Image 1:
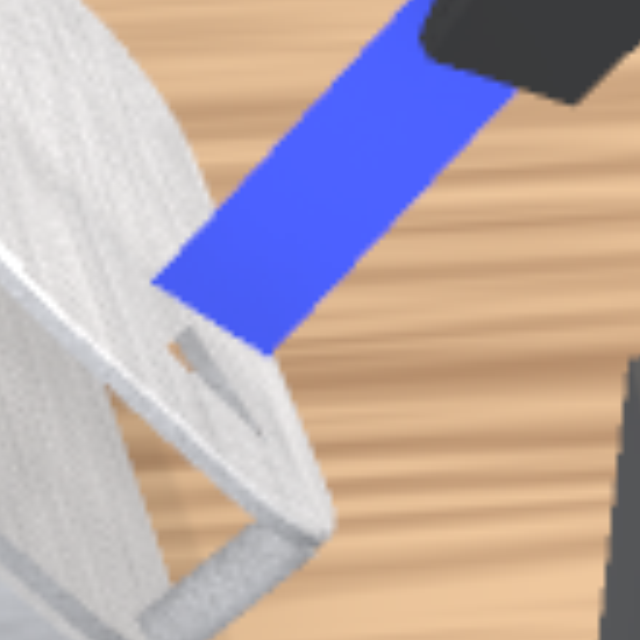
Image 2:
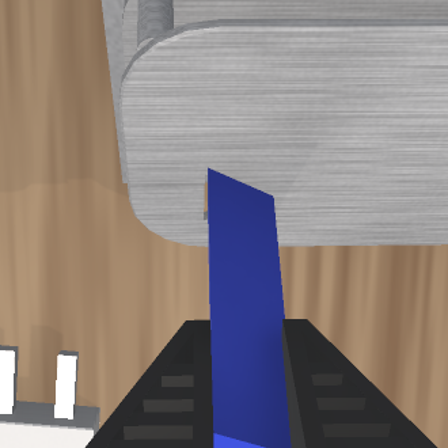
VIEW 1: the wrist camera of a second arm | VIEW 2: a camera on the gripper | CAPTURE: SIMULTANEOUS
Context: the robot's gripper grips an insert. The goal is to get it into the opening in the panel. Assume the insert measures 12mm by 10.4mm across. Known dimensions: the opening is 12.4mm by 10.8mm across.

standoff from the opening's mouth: 4 mm
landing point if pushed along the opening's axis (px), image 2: [228, 177]
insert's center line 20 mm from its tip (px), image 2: [234, 293]
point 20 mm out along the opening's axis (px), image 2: [230, 301]

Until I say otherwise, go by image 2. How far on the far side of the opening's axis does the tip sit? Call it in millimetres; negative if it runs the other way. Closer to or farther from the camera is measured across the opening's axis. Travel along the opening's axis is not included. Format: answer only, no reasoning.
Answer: -5

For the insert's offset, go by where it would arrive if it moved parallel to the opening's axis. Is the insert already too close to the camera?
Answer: Yes

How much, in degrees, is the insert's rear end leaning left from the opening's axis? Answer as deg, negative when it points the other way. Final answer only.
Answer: 0

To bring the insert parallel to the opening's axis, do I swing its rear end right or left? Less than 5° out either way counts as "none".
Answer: none

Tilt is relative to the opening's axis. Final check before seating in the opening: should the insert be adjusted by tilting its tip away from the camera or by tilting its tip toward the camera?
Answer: It should be adjusted by tilting its tip 9° toward the camera.

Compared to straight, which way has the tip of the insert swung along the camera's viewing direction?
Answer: Away from the camera
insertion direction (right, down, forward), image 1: [-0.74, 0.62, 0.26]
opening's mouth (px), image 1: [208, 371]
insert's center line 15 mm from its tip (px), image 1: [329, 156]
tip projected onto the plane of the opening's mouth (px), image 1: [162, 328]
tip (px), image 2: [229, 196]
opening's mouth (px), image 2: [225, 198]
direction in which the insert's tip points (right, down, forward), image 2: [-0.01, -0.79, 0.62]
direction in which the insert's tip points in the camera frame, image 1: [-0.63, 0.70, 0.34]
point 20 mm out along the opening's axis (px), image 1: [405, 207]
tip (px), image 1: [201, 296]

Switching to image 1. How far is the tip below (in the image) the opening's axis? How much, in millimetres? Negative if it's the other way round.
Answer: -5

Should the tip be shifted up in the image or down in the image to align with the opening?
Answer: down
